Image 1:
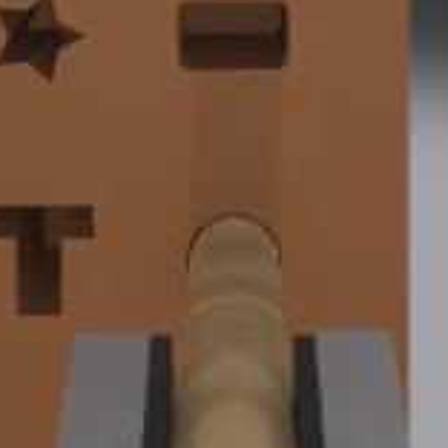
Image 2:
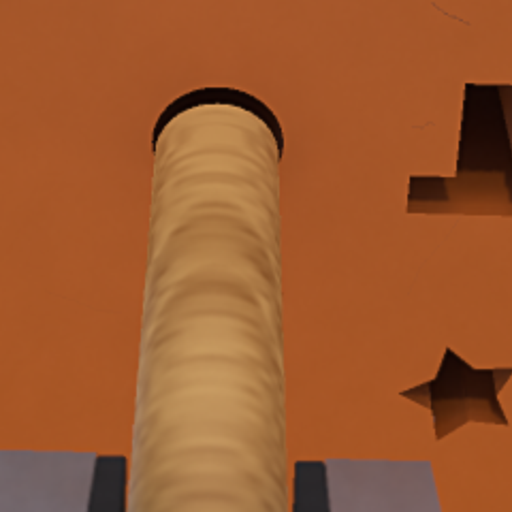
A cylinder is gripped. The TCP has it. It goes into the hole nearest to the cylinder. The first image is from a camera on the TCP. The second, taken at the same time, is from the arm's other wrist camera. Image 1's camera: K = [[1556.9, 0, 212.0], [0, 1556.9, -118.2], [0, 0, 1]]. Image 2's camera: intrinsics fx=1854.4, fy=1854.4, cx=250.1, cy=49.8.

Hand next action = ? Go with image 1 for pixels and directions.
It's lined up and straight, so guide it straight in.
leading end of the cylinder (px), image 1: (234, 261)
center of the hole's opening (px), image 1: (233, 260)
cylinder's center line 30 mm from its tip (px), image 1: (234, 383)
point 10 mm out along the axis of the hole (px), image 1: (234, 295)
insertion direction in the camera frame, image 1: [0.01, -0.06, 1.00]
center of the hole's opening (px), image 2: (217, 143)
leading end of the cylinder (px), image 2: (216, 156)
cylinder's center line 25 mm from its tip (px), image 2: (210, 412)
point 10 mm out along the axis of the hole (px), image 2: (215, 231)
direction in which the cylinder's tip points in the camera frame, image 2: [0.00, -0.50, 0.87]
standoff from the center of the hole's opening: 1 mm
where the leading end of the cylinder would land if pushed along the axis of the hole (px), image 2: (216, 146)
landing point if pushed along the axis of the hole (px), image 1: (234, 257)
